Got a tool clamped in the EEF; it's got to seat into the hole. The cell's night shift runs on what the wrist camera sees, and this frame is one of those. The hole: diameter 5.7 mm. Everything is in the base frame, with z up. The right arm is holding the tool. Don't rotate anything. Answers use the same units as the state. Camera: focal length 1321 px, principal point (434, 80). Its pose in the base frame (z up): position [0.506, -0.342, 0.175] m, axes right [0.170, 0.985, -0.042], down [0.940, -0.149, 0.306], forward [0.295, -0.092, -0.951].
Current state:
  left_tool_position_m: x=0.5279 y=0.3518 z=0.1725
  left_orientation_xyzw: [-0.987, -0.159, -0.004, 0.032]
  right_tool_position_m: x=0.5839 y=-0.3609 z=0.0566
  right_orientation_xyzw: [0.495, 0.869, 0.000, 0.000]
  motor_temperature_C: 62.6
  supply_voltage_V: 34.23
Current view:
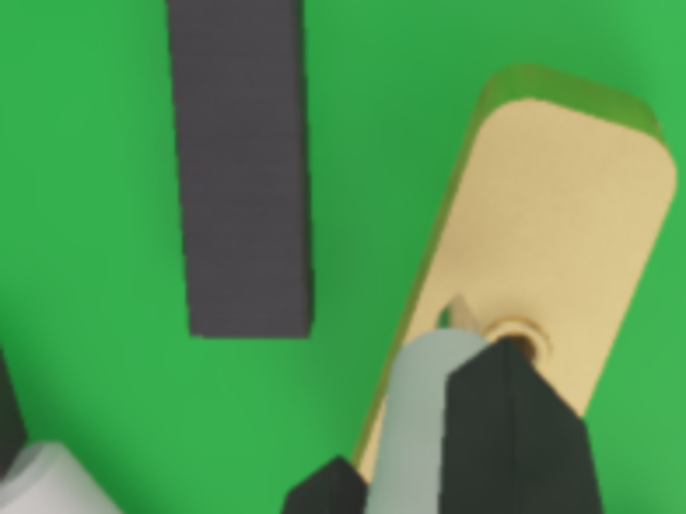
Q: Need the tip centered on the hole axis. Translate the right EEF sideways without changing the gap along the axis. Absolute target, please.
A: x=0.5945 y=-0.3552 z=0.0566
